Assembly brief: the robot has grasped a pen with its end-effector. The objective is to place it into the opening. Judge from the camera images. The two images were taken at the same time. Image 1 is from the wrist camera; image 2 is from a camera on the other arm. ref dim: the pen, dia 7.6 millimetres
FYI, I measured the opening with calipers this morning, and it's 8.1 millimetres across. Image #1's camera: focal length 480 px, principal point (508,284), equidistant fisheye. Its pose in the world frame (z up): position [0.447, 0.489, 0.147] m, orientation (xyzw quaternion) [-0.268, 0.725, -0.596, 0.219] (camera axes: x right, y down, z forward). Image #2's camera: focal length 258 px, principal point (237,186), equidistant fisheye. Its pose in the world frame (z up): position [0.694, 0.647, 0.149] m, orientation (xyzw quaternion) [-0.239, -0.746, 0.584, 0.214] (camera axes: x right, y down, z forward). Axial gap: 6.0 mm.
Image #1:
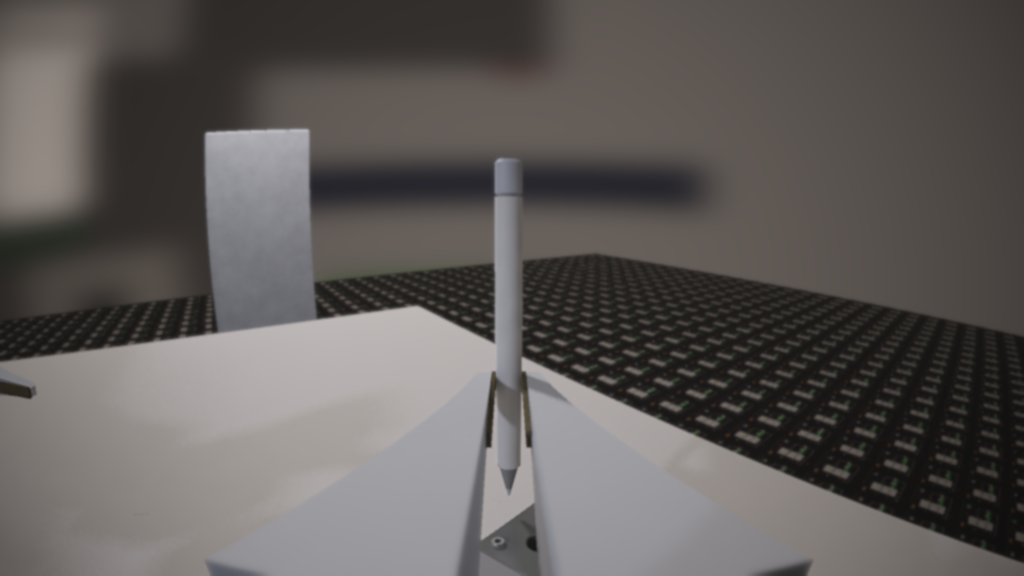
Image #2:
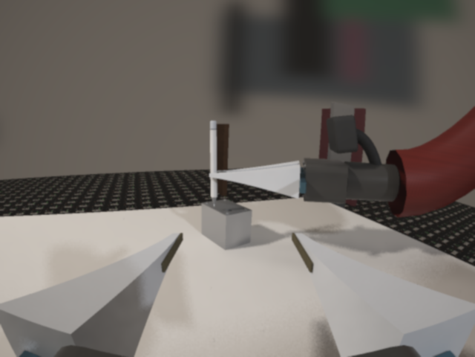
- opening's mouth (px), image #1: (540,542)
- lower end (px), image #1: (508,495)
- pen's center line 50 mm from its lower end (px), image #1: (508,348)
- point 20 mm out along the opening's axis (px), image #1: (542,490)
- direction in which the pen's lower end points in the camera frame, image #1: [0.00, 0.99, 0.16]
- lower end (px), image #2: (214,206)
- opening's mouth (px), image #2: (229,210)
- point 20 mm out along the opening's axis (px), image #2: (229,194)
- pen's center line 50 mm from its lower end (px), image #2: (213,165)
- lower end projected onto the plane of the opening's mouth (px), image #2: (214,210)
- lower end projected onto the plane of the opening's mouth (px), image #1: (508,509)
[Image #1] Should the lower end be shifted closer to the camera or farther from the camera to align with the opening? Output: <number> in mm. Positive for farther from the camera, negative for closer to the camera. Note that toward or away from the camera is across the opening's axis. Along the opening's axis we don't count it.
-17
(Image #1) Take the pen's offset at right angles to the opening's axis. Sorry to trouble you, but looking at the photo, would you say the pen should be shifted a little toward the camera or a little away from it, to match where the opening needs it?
toward
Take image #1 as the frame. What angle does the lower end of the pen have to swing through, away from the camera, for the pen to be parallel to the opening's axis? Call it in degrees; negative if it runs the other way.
+2
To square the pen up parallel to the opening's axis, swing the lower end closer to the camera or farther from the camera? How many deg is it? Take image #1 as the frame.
farther, 2°
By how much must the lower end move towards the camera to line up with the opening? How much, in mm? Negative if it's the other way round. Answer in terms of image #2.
-5
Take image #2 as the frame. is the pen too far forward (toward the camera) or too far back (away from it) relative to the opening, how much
too far forward, 5 mm
